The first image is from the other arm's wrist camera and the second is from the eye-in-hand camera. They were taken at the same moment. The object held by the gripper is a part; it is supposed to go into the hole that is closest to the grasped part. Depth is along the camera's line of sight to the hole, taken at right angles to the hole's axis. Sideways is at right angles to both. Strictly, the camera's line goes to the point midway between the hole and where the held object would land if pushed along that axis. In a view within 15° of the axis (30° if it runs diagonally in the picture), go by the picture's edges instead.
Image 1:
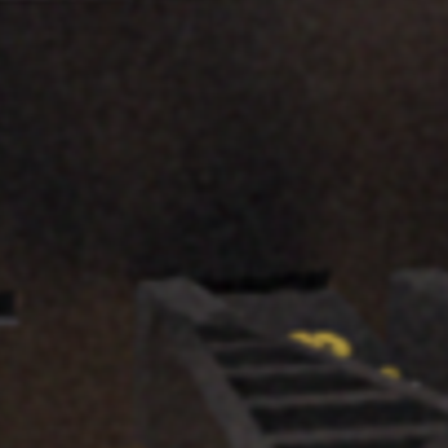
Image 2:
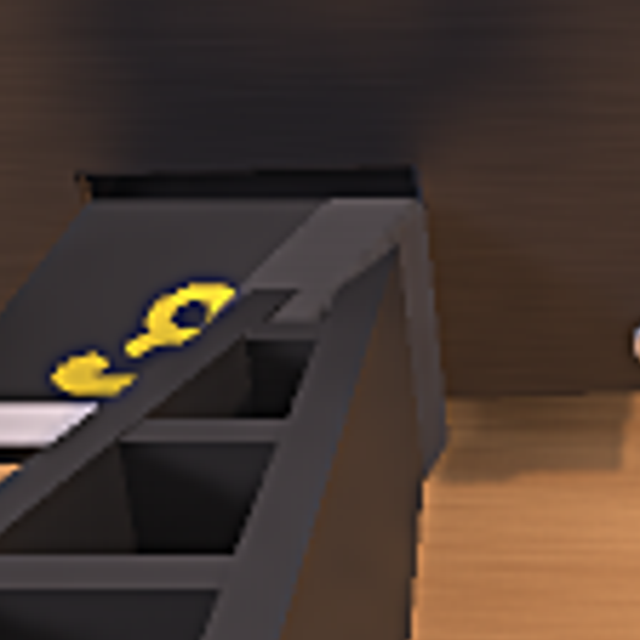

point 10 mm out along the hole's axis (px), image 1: (265, 324)
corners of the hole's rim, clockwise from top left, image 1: (142, 286), (332, 273), (329, 298), (140, 311)
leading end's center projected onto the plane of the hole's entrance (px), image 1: (238, 293)
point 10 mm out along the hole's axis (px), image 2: (218, 259)
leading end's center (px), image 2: (247, 211)
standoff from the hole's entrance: 2 mm
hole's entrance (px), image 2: (252, 193)
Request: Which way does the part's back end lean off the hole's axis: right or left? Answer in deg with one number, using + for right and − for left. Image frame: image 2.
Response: -3
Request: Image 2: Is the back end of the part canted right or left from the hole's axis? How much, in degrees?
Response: 3 deg left
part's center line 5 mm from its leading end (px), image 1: (257, 316)
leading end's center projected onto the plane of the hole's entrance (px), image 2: (254, 196)
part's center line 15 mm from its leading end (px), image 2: (181, 313)
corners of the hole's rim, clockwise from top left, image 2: (83, 179), (411, 170), (417, 207), (93, 216)
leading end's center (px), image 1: (244, 301)
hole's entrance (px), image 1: (237, 292)
